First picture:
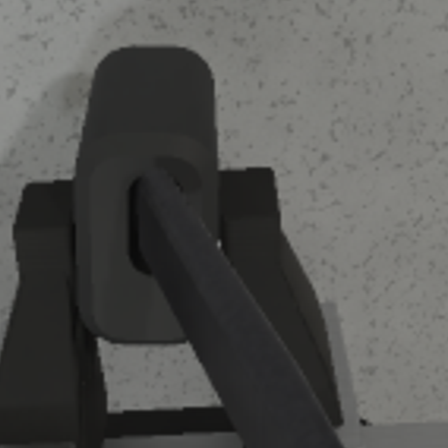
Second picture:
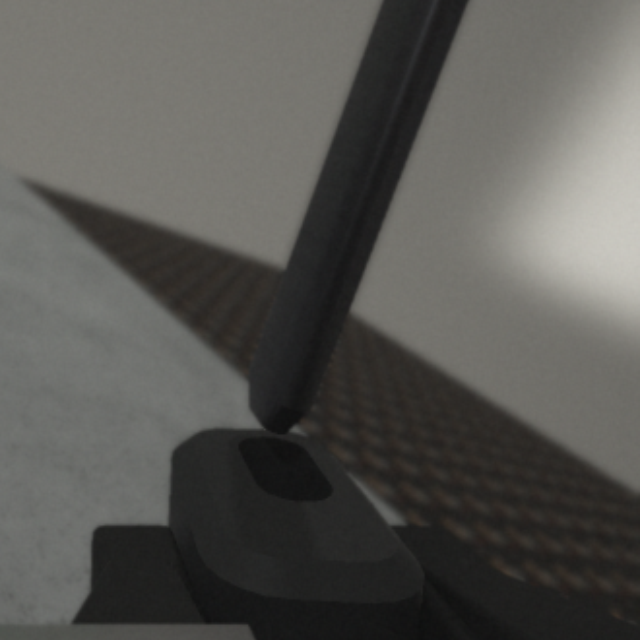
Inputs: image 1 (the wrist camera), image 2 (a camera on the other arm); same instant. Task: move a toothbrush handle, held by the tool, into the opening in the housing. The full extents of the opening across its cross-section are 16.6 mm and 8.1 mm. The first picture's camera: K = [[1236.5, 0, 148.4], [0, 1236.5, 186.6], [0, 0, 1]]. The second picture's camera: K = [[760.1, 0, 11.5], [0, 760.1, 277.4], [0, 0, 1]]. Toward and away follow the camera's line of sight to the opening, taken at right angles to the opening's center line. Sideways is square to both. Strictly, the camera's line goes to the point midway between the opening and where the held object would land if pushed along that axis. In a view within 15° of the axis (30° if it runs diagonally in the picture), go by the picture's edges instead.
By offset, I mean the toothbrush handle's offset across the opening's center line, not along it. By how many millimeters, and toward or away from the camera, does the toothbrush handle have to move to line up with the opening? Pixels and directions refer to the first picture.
5.2 mm away from the camera.
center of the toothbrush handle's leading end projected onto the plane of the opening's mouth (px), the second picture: [264, 446]
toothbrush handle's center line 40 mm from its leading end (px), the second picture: [388, 92]
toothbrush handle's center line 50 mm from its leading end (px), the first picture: [266, 399]
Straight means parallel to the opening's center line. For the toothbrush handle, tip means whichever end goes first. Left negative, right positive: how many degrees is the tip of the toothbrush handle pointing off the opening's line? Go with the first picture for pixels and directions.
-15.5°
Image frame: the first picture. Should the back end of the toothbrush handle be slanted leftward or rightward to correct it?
It should be slanted leftward.
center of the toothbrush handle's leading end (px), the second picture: [266, 420]
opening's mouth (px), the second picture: [282, 466]
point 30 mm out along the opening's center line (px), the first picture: [149, 337]
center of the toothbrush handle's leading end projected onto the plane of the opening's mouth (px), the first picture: [150, 192]
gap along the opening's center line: 3.4 mm
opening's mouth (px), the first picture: [155, 225]
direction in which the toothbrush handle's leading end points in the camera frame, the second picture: [-0.27, 0.94, 0.20]
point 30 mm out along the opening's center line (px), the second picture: [303, 206]
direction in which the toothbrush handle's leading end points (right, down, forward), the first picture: [-0.24, -0.39, 0.89]
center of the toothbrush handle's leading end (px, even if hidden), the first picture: [149, 202]
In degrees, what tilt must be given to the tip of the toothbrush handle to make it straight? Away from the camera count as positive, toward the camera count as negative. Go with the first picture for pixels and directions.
-2.1°
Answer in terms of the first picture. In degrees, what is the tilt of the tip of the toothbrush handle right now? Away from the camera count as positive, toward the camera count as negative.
+2.1°
